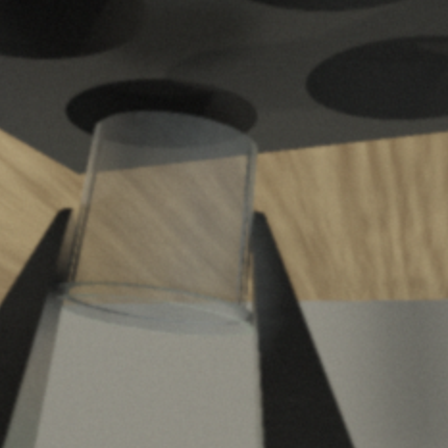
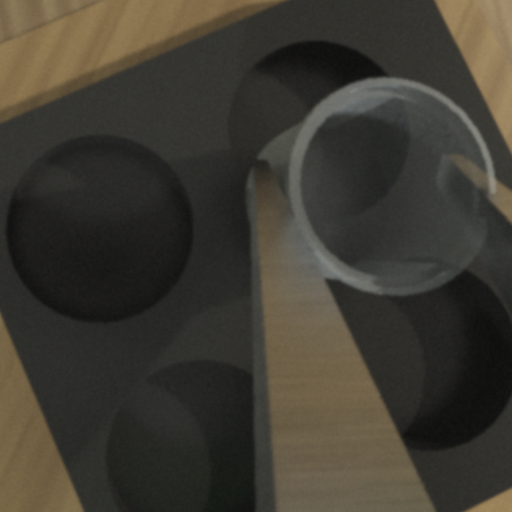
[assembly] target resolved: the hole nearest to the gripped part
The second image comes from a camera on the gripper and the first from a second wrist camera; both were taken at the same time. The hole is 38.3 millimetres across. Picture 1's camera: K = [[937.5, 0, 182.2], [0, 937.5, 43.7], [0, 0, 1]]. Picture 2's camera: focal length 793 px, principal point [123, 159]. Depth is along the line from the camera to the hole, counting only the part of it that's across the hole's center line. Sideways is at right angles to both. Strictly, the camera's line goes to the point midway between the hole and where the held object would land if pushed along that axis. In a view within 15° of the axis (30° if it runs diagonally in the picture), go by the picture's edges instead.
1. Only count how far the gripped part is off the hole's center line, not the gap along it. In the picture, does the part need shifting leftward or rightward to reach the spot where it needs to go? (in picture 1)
It needs shifting leftward.

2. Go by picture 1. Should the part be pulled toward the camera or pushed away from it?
pushed

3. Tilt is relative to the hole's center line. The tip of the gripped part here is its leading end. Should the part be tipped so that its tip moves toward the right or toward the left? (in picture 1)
Its tip should move toward the left.
